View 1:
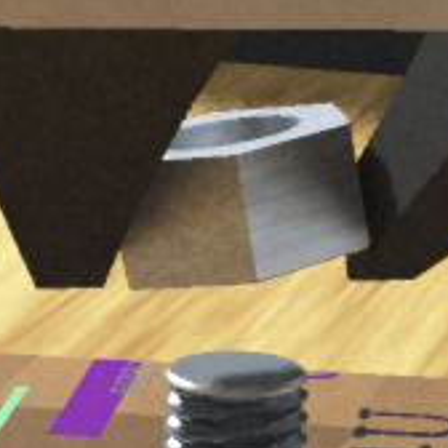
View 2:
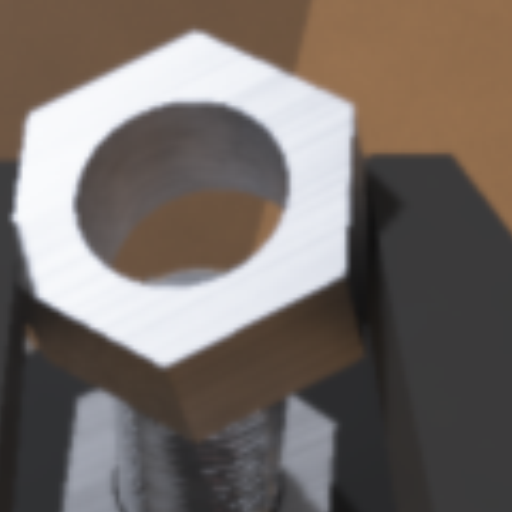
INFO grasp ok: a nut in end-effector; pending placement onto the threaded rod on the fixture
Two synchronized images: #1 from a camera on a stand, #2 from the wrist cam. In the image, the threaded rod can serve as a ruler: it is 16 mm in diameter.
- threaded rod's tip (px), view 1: (236, 369)
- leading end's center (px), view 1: (244, 255)
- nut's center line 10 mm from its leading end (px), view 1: (228, 165)
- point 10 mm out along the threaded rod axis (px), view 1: (238, 280)
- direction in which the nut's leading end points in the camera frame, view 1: [0.13, 0.95, 0.27]
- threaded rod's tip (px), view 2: (201, 347)
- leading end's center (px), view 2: (210, 278)
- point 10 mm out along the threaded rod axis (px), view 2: (202, 297)
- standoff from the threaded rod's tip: 12.6 mm
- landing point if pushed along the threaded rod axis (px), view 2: (209, 341)
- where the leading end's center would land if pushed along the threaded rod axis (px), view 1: (241, 367)
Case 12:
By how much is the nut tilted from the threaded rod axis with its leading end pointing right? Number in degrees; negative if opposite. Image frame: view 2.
+10.4
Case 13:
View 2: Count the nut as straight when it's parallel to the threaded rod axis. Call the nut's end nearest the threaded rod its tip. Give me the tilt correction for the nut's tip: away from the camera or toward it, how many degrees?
Away from the camera, 3.4°
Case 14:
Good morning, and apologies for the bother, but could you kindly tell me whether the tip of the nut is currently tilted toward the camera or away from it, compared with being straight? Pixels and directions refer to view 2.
Toward
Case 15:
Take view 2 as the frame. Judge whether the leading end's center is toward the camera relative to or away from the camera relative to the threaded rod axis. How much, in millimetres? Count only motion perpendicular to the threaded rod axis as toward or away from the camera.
0.5 mm away
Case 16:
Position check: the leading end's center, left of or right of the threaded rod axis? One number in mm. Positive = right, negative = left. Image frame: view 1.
+0.6
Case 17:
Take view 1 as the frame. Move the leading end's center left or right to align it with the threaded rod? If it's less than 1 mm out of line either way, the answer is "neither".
neither
